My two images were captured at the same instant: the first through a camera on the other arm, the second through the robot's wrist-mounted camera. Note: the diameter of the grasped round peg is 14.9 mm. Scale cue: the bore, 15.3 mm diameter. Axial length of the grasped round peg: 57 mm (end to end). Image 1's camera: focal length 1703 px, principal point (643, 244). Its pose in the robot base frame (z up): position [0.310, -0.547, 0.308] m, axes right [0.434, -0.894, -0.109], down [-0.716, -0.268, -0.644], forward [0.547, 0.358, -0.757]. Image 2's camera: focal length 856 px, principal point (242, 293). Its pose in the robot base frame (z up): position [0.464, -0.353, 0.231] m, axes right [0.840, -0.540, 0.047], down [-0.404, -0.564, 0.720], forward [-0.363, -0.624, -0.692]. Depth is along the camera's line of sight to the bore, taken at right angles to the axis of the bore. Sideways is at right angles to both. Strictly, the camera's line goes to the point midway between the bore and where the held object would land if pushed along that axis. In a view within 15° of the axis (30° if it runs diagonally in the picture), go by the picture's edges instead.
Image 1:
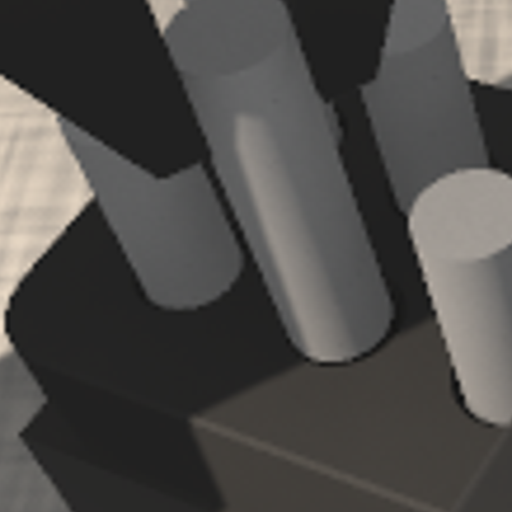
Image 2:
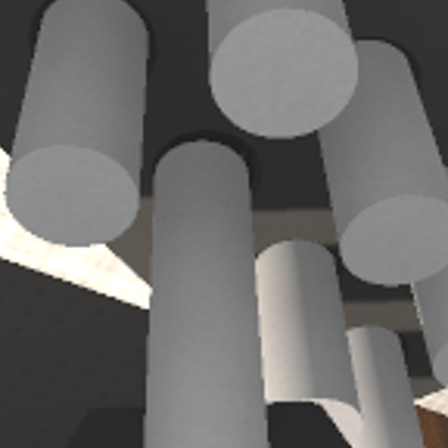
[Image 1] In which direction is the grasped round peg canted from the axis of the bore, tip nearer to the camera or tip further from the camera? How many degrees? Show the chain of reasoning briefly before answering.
Tip at (340, 318)
50 mm back along its center line: (242, 72)
If it were straight, that would be at (238, 64)
The difference has a component of 9.0 px nearer to the camera
At about 5.45 px/mm, that's 9.0 / 5.45 = 1.7 mm
Its tail end leans asin(1.7 / 50) = 2° that way, so its tip points further from the camera
Answer: Further, 2 degrees

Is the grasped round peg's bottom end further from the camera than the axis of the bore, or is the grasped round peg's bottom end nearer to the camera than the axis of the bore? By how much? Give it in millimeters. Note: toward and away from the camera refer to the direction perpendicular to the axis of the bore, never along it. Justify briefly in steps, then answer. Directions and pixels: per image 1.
Image 1: tip at (340, 318), bore at (345, 316)
Image 2: tip at (201, 178), bore at (206, 175)
Let g be the gap along the axis, d the offset away from image 1's camera, and s the offset to the right in image 1
s ≈ -0.8 mm
In image 1 it looks 0.0 mm out along the axis: 0.66 g + 0.75 d = 0.0
In image 2 it looks 0.4 mm out along the axis: 0.62 g - 0.78 d + 0.11 s = 0.4
Solving: g = 0.4 mm, d = -0.3 mm
Answer: Nearer, 0.3 mm
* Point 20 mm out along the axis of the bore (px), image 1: (309, 225)
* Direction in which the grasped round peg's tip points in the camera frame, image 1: [0.10, 0.62, 0.78]
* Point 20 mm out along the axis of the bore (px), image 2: (209, 262)
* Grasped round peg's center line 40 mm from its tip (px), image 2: (205, 380)
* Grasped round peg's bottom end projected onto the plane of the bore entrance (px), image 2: (201, 176)
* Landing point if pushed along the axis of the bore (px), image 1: (341, 320)
